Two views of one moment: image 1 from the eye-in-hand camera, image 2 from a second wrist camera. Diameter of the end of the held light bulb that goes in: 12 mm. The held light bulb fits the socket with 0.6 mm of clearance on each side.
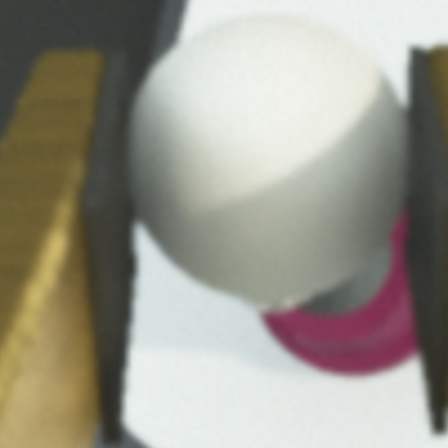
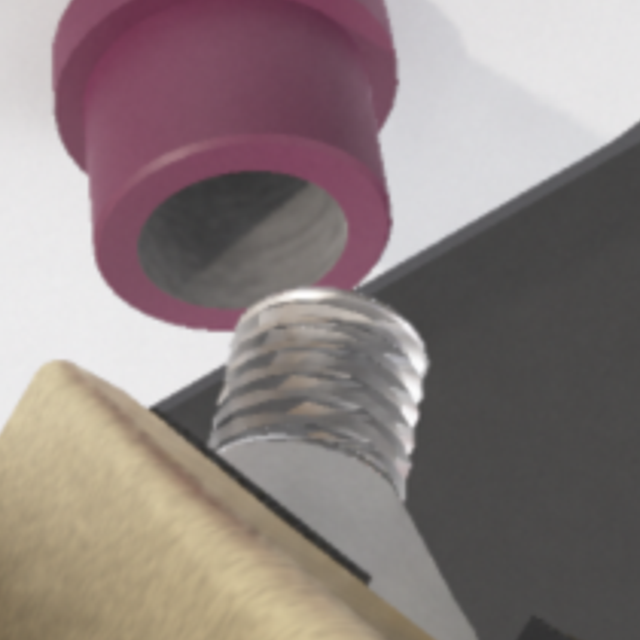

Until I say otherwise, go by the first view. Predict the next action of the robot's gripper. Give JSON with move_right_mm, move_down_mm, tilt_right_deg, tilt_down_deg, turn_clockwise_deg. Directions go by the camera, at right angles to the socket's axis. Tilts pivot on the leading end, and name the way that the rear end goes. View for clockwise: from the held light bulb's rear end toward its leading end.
{"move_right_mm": 4.8, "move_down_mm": -1.6, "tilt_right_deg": -11, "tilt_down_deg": 10, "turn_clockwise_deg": 0}

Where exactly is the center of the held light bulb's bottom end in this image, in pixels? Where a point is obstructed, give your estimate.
[271, 259]

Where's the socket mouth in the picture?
[329, 254]

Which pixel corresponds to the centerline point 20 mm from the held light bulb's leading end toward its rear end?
[269, 186]

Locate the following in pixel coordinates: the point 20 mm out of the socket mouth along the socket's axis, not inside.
[293, 221]

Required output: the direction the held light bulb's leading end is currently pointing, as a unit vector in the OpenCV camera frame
[-0.04, 0.33, 0.94]

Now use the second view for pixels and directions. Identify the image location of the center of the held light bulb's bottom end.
[330, 343]

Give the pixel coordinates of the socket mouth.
[241, 242]

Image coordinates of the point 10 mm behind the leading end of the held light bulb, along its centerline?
[303, 474]

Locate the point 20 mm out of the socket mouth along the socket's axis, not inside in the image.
[272, 497]

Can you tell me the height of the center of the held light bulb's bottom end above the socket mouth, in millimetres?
7.5

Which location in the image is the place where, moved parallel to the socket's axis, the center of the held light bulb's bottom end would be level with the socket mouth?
[316, 254]

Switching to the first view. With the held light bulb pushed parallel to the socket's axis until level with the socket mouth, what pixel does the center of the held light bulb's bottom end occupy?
[285, 270]
